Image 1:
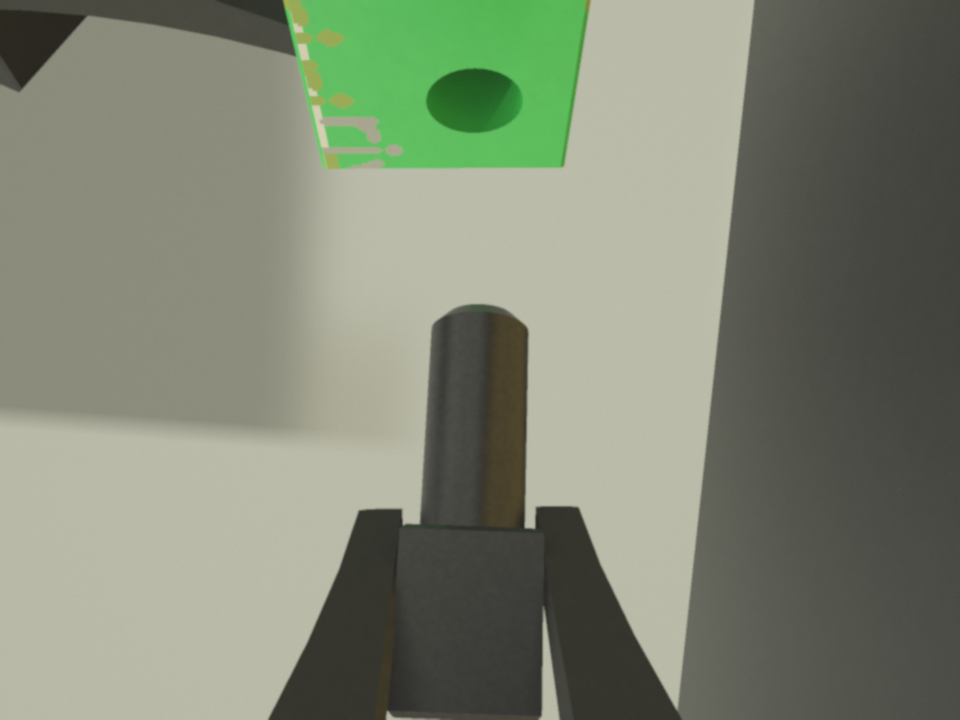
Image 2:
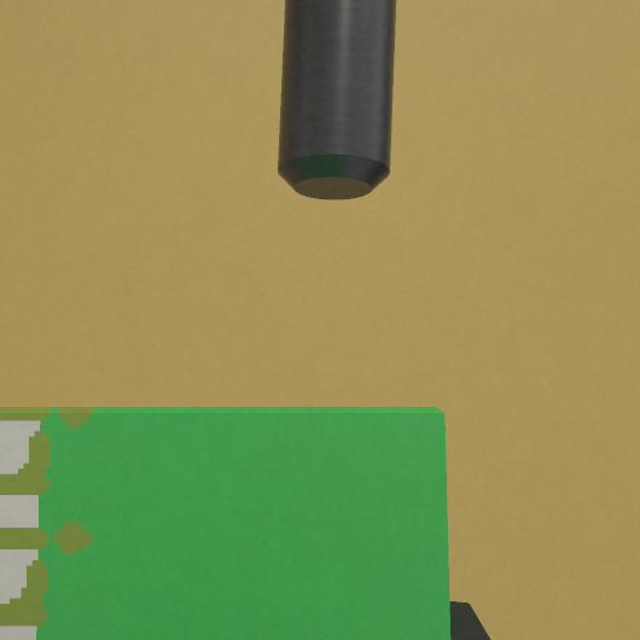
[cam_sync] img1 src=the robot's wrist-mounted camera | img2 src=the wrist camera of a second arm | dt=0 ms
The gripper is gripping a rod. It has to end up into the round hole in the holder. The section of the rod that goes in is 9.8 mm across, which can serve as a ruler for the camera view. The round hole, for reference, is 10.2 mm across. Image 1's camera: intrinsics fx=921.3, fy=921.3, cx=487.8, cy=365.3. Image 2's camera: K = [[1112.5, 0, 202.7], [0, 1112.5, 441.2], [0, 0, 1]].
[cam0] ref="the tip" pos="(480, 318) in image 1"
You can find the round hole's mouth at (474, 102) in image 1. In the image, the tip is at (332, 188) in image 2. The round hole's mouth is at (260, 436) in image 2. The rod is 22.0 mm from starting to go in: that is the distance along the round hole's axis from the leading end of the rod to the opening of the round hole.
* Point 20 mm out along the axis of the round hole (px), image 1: (477, 268)
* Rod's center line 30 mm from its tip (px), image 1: (468, 623)
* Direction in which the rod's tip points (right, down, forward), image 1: [0.03, -0.93, 0.36]
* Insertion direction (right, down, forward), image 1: [-0.02, -0.91, 0.41]
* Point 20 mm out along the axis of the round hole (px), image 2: (258, 209)
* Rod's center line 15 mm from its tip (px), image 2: (339, 23)
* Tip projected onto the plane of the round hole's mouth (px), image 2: (336, 437)
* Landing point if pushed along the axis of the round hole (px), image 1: (477, 141)
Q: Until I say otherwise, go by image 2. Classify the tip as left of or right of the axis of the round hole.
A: Right
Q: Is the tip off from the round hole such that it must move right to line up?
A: No
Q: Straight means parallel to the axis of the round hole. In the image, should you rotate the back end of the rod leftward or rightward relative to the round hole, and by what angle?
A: Leftward, 3°
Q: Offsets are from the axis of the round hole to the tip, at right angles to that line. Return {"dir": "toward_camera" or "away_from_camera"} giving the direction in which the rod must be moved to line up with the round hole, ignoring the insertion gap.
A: {"dir": "toward_camera"}
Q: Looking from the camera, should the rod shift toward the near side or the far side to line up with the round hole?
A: Near side
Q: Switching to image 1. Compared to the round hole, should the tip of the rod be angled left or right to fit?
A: Left.
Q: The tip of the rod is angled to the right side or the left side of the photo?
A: It is angled to the right side.
